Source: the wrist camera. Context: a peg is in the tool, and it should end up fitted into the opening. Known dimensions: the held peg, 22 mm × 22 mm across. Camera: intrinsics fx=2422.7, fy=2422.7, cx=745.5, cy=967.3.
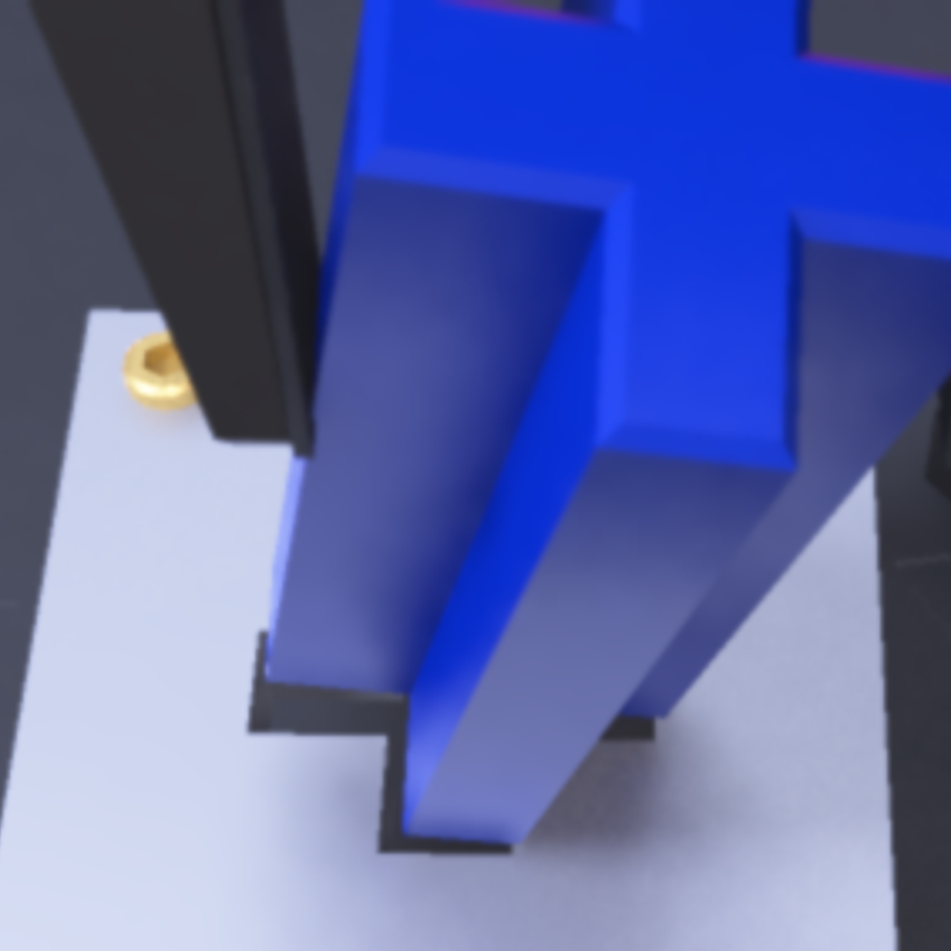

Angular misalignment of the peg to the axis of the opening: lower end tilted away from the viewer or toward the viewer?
away

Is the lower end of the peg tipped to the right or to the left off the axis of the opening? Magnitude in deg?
9° left
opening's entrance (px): (455, 685)
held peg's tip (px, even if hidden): (470, 647)
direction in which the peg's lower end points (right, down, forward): [-0.24, 0.15, 0.96]
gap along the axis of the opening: 4.3 mm
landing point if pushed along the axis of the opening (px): (474, 694)
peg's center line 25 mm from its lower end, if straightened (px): (440, 315)
